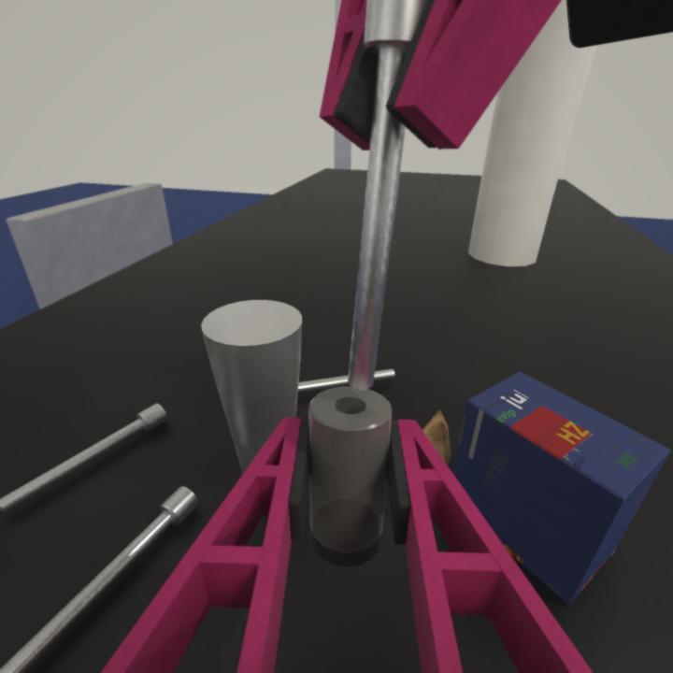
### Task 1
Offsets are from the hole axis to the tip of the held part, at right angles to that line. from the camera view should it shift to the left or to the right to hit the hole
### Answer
to the left
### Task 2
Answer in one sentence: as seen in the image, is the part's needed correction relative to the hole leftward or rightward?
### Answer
Its needed correction is leftward.
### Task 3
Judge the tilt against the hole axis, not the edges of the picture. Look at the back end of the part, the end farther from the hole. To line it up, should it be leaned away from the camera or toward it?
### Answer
Away
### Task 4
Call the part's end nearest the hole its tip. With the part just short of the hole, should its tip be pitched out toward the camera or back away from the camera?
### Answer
Out toward the camera
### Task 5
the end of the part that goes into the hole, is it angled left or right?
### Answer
left
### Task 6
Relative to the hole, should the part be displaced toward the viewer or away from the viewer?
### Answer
Toward the viewer
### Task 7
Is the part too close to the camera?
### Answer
No.
